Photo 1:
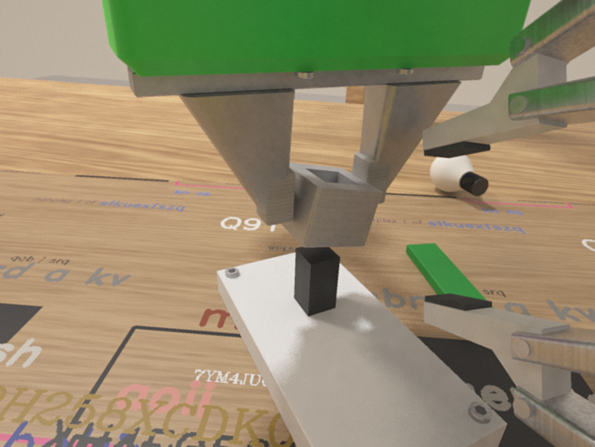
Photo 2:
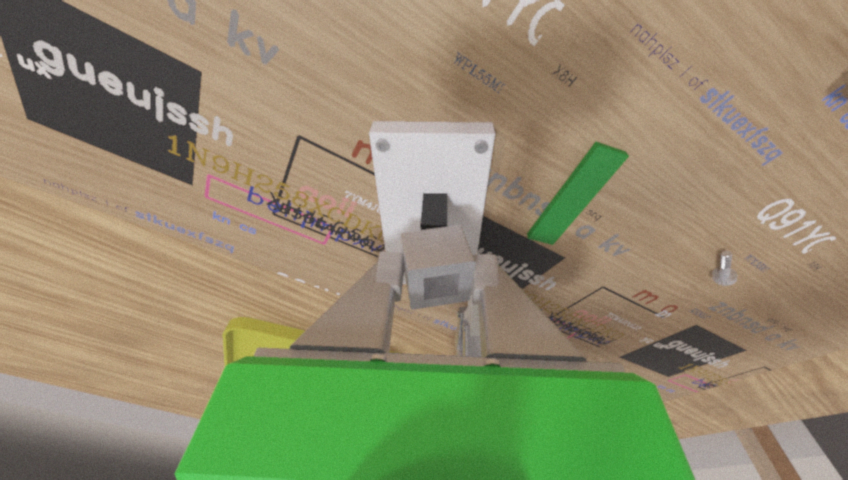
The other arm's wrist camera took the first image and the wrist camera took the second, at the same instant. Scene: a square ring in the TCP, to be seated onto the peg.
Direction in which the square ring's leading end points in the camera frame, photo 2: [-0.17, -0.69, 0.70]
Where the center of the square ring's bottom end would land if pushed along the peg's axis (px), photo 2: (432, 234)
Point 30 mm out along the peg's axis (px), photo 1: (322, 178)
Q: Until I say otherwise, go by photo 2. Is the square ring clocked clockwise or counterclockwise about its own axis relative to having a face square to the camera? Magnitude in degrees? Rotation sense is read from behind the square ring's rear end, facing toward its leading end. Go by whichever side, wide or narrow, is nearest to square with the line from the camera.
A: Clockwise, 11 degrees
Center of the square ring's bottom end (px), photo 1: (317, 230)
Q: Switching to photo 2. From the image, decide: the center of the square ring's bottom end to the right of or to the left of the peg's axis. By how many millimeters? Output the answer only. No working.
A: Left, 1 mm
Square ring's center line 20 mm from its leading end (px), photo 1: (331, 179)
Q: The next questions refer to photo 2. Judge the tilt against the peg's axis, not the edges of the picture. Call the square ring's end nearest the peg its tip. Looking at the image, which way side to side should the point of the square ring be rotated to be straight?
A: Right
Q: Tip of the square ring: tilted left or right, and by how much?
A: Left by 13°
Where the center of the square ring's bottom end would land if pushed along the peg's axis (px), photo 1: (315, 253)
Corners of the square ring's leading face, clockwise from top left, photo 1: (271, 214), (328, 216), (365, 247), (303, 247)
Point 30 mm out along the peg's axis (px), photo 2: (431, 285)
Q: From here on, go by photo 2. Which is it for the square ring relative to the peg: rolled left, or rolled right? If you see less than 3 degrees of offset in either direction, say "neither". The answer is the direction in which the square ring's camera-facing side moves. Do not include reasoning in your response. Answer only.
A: neither
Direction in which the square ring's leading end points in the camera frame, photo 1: [-0.23, 0.91, 0.35]
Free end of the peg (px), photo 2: (433, 234)
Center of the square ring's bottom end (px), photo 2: (431, 249)
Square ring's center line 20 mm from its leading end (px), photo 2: (440, 284)
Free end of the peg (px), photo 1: (317, 252)
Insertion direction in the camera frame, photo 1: [-0.03, 0.89, 0.45]
